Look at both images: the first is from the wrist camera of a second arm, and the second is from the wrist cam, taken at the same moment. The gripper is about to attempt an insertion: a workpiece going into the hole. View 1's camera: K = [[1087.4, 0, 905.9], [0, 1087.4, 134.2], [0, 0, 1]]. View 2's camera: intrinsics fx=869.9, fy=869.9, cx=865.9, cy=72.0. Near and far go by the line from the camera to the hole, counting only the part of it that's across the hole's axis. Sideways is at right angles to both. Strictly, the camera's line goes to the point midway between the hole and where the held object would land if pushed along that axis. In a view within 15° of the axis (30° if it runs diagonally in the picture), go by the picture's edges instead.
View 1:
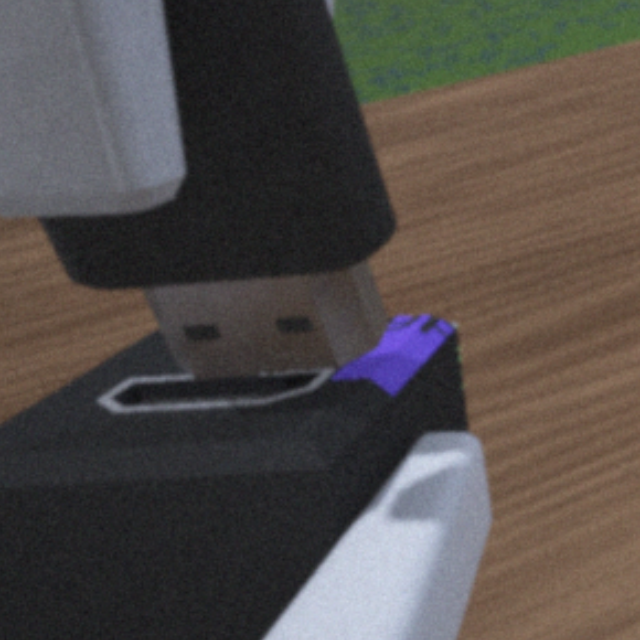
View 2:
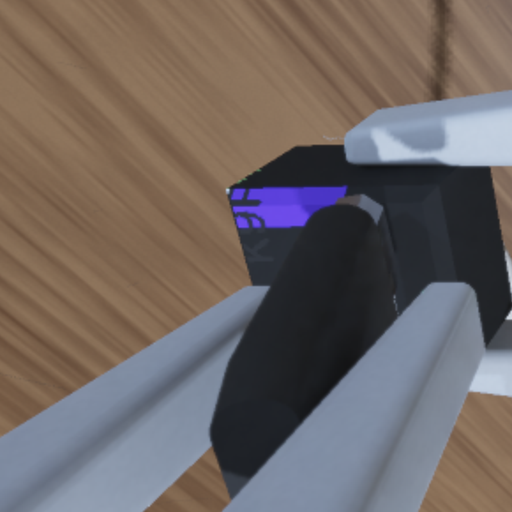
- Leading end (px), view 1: [281, 355]
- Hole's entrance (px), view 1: [212, 390]
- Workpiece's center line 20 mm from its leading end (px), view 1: [181, 111]
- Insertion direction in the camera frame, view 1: [0.03, 0.98, 0.19]
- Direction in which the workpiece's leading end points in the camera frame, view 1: [0.04, 0.87, 0.49]
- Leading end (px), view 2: [371, 245]
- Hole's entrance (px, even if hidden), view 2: [366, 282]
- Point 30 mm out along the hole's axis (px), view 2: [197, 449]
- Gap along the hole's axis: 4 mm
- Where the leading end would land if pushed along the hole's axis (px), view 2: [390, 228]
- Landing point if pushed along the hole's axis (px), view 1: [289, 410]
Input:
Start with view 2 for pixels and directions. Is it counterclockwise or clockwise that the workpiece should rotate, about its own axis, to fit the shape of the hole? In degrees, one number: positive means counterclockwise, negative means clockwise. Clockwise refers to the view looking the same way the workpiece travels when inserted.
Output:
0.0
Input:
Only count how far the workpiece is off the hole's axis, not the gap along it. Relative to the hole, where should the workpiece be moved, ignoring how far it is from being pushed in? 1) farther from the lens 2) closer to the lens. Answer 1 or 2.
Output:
1
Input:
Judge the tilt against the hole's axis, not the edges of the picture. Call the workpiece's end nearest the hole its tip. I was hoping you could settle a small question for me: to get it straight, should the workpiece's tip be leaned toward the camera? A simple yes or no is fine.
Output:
Yes
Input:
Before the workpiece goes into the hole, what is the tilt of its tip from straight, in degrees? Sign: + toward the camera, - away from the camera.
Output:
-12.7°
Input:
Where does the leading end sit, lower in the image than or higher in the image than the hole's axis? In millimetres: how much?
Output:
Higher, 3 mm
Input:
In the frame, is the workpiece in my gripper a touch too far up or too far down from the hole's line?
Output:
up
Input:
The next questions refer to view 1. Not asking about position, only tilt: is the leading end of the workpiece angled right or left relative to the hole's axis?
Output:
Right
